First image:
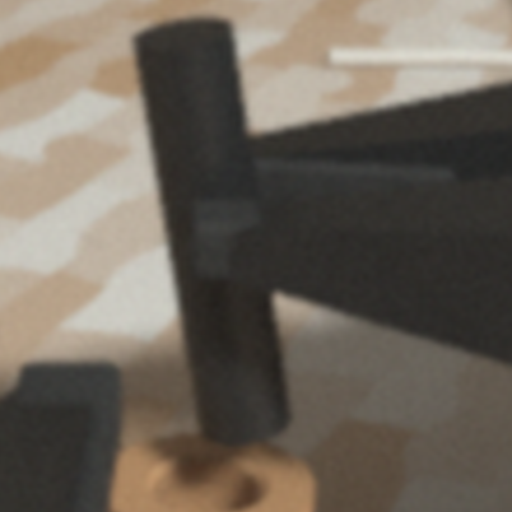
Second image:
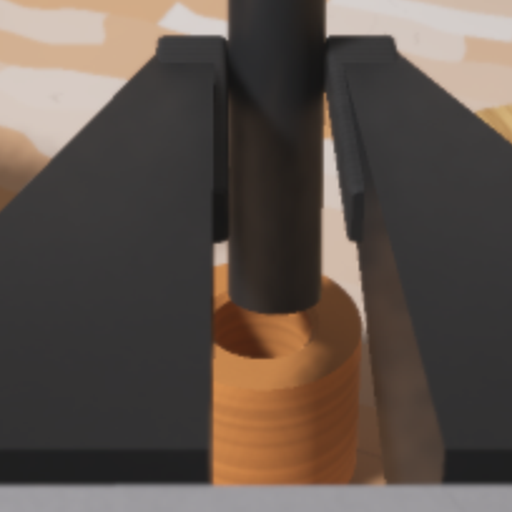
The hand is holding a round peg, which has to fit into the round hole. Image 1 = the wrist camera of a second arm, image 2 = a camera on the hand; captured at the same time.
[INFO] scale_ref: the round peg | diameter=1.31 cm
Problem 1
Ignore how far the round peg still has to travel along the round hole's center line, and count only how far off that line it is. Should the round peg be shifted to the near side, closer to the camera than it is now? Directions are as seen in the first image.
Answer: Yes
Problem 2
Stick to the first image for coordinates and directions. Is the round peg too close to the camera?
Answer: No.
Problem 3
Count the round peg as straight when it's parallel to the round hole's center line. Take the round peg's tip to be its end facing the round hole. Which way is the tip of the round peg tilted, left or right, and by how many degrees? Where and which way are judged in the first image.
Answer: Right, 9.9 degrees
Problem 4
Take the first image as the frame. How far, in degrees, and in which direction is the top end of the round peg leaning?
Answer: 9.9° to the left
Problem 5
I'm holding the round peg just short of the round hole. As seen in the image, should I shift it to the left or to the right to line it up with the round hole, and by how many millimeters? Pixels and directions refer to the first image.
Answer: To the left, 4.8 mm
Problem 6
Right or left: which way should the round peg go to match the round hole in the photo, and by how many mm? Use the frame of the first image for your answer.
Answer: Left, 4.8 mm
